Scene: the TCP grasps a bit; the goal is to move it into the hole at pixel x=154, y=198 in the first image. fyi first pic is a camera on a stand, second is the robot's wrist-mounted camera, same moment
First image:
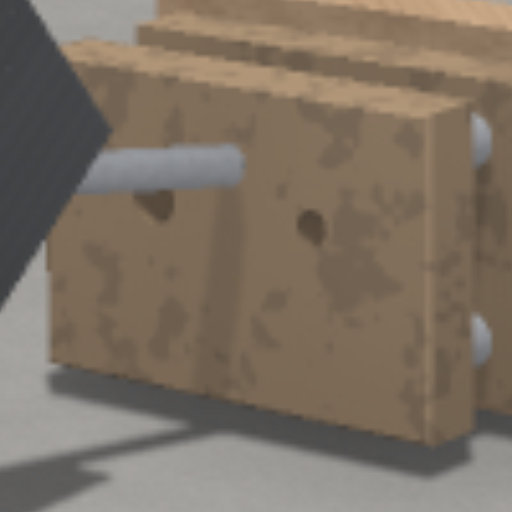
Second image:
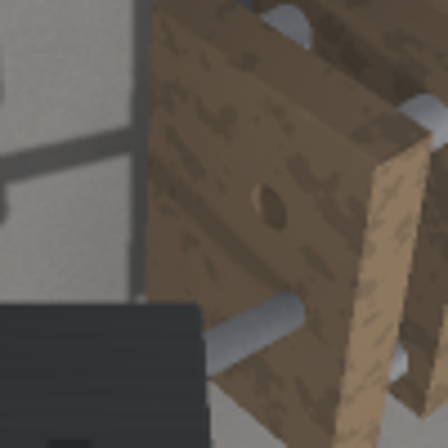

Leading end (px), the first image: (234, 165)
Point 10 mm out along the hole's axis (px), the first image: (81, 221)
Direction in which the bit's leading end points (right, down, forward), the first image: [0.83, -0.02, 0.55]
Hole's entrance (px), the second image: (270, 207)
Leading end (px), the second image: (292, 309)
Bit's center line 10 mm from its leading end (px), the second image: (225, 345)
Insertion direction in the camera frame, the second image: [0.76, -0.43, 0.48]
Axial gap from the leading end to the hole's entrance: 0.6 mm
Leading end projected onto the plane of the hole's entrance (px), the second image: (296, 306)
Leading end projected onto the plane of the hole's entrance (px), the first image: (238, 163)
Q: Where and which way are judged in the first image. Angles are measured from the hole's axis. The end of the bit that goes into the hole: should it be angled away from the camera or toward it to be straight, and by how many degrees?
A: Away from the camera, 12°
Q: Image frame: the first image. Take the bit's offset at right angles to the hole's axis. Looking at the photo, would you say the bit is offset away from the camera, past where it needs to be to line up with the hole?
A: No
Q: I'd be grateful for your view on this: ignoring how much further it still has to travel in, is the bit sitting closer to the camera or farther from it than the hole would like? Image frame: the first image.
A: closer
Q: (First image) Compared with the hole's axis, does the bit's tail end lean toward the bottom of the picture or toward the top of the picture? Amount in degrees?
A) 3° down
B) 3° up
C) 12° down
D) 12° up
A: D
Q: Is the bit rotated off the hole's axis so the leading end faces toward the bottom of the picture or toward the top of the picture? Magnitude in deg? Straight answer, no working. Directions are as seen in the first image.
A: Down, 12°
